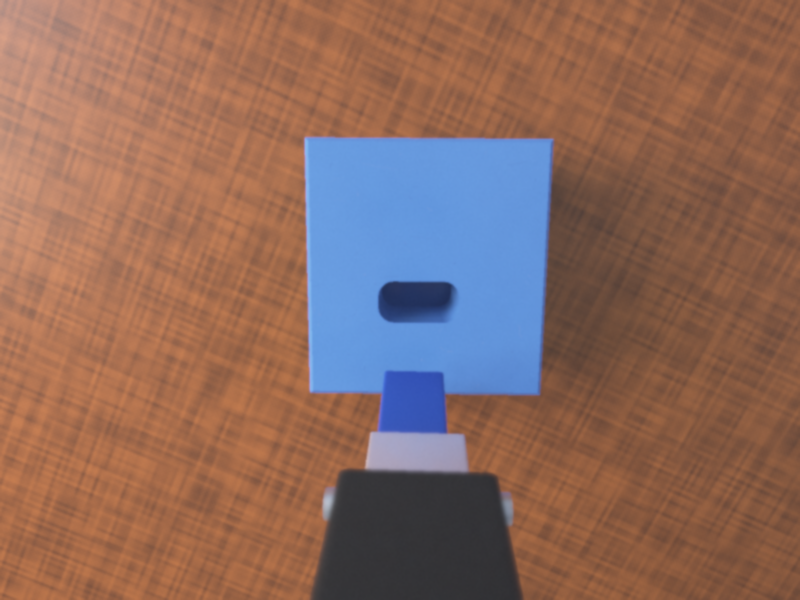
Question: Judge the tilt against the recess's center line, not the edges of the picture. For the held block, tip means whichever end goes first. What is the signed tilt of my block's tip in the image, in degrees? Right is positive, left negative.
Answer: 2°
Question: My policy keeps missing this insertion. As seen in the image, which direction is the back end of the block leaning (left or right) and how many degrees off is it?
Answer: Left, 2 degrees
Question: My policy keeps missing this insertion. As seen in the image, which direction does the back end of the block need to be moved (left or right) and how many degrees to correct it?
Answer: Right, 2 degrees
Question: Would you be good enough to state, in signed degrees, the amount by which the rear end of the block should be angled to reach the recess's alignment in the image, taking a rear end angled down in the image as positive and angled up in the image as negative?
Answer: -17°
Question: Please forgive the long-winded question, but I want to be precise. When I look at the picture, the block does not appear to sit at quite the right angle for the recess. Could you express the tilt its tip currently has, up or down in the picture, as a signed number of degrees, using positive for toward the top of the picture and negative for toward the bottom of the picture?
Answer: +17°
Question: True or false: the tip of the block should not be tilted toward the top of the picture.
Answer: True
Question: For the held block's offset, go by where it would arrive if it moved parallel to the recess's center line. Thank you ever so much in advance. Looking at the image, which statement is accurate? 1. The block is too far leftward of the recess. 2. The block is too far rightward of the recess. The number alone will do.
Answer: 1
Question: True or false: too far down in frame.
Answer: True
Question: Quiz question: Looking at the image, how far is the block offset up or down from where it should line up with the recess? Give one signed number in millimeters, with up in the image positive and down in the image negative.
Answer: -19.0 mm
